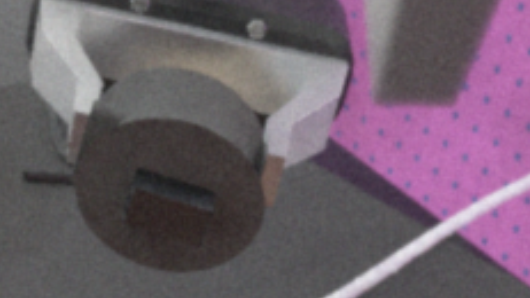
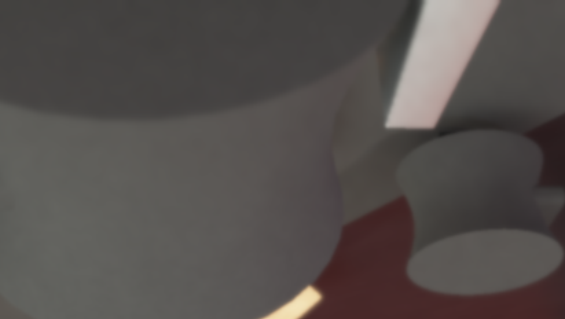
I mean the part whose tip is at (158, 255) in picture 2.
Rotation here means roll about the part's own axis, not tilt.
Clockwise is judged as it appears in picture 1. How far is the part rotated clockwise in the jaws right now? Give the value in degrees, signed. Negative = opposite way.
6
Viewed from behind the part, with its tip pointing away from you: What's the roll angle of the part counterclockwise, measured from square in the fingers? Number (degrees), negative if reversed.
6
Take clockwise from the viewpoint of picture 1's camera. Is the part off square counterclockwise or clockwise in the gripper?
Clockwise
